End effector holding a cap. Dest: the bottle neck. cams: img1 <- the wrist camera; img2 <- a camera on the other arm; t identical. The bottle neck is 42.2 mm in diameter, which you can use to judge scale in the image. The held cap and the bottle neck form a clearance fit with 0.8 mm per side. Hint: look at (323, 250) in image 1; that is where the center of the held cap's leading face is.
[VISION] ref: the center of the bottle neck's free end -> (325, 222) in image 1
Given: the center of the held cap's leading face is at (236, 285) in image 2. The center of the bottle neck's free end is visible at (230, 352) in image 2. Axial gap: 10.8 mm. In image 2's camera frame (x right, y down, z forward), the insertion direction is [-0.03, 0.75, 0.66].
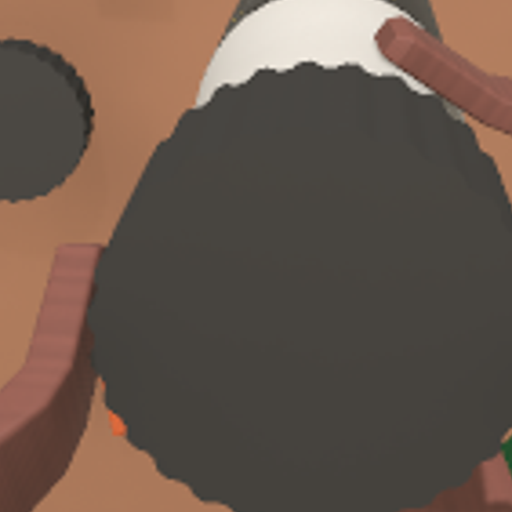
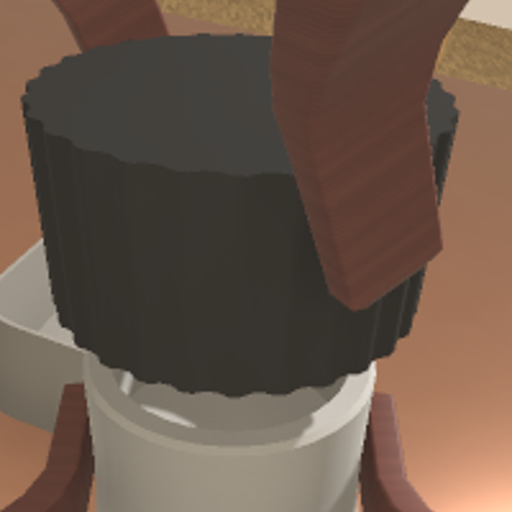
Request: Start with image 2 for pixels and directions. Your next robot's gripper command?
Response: Move the cap 0.6 mm left. Then slide it straight on.
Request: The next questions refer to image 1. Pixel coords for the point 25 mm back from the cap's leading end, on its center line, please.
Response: (318, 346)
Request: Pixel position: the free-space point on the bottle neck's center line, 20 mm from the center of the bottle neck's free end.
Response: (321, 286)
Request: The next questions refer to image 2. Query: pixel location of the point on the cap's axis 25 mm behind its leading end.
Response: (241, 91)
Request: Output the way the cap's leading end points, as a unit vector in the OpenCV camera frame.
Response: [-0.03, 0.75, 0.66]
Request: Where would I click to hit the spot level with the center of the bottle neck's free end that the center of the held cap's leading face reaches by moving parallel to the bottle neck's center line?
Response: (234, 350)
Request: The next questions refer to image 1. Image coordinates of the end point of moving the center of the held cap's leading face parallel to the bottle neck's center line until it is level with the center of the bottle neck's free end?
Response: (325, 218)
